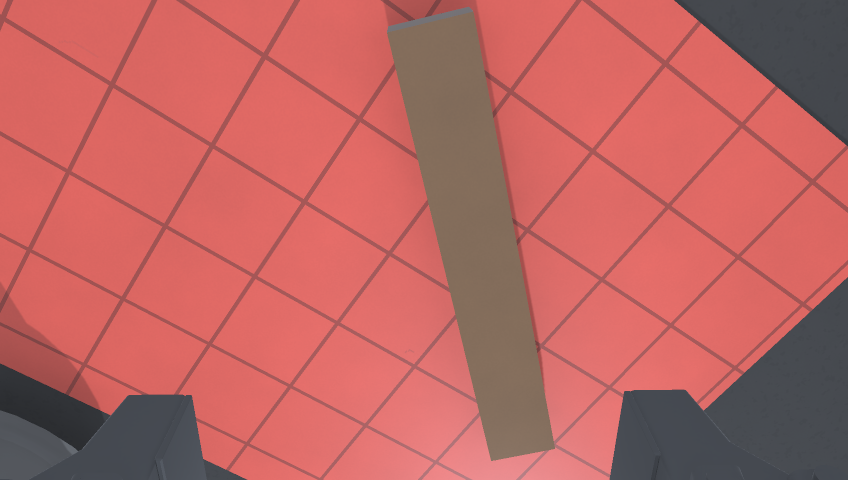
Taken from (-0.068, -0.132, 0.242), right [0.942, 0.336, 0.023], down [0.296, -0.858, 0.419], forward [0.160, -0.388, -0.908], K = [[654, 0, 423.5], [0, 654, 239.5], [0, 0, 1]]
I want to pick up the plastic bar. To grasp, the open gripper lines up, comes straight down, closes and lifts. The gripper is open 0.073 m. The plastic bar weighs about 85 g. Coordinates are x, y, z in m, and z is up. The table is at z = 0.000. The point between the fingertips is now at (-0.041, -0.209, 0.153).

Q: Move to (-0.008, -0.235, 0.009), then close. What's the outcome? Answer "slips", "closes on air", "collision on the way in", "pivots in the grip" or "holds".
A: holds

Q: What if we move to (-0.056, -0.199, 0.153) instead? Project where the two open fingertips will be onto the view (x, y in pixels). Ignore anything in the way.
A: (123, 379) and (561, 375)

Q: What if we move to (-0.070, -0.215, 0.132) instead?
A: (78, 358) and (441, 355)
